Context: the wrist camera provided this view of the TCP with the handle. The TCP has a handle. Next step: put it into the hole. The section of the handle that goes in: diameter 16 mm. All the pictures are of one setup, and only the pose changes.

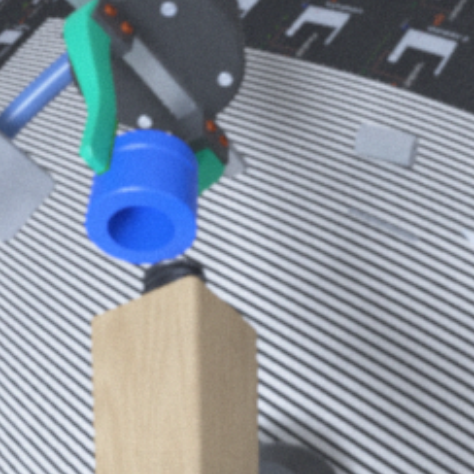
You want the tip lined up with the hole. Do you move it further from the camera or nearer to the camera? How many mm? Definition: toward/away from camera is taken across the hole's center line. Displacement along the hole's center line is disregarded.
Nearer, 3.0 mm

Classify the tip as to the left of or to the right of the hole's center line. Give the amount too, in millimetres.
Right, 9.4 mm
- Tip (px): [174, 275]
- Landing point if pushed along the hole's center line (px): [176, 240]

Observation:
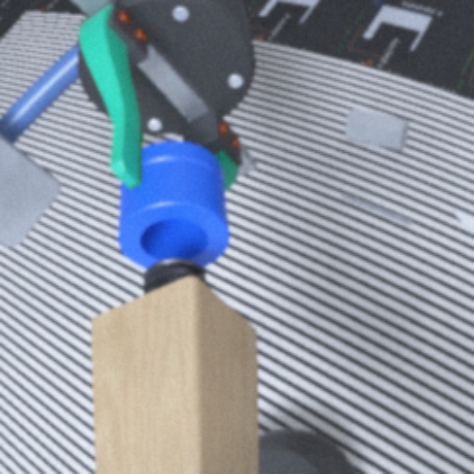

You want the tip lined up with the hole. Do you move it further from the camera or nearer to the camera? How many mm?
0.0 mm

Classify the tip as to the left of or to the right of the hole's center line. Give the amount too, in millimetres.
0.0 mm
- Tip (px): [174, 275]
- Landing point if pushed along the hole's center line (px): [174, 241]

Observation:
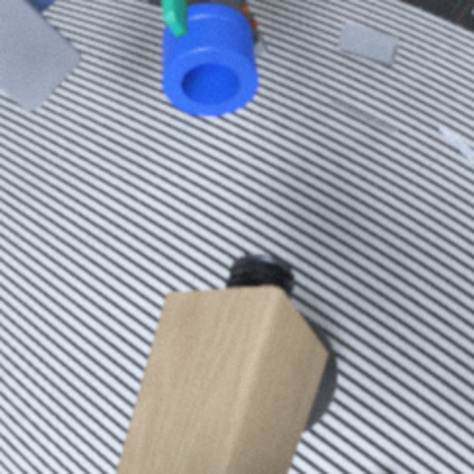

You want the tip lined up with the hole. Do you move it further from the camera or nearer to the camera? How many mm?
0.0 mm

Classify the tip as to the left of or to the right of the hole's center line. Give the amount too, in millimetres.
Right, 10.5 mm
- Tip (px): [264, 272]
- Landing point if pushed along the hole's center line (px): [245, 82]

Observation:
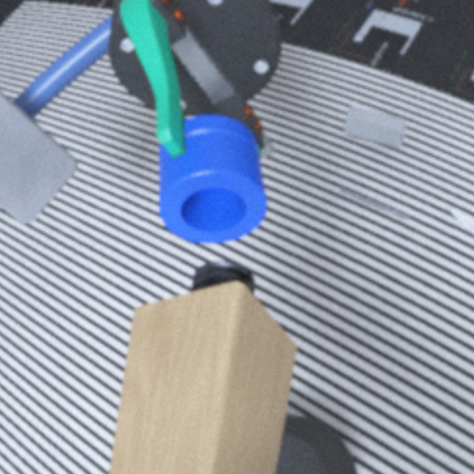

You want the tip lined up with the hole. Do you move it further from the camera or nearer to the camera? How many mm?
Nearer, 1.8 mm

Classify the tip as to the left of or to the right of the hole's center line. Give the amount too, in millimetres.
Right, 1.4 mm
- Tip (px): [224, 279]
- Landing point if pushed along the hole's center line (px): [219, 214]
